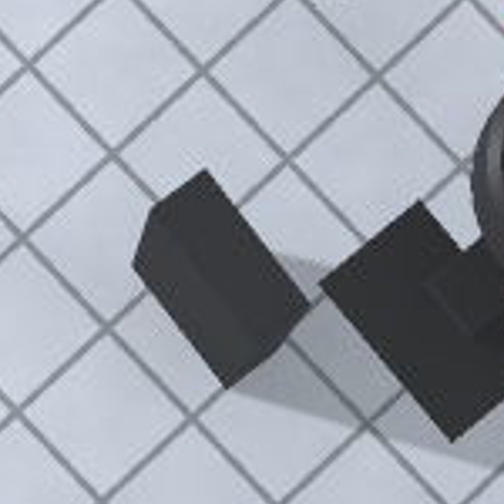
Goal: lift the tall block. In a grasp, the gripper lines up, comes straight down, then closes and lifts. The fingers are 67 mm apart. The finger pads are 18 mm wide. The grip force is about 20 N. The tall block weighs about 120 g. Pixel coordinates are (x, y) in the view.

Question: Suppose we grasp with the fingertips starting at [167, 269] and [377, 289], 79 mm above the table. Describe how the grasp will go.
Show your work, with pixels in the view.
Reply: Way in: a finger hits the tall block at [176, 228].
Answer: A finger hits the tall block on the way in.
